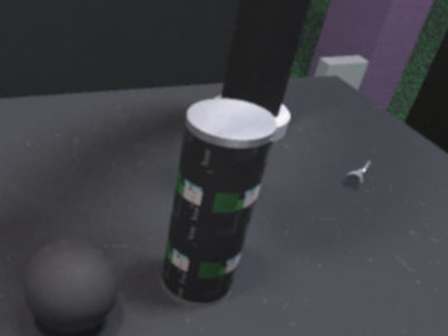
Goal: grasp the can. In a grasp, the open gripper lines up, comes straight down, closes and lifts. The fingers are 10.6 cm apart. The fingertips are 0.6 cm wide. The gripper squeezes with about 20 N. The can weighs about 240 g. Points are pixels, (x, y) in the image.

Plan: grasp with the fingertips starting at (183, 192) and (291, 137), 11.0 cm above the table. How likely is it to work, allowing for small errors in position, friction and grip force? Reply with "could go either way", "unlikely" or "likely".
could go either way
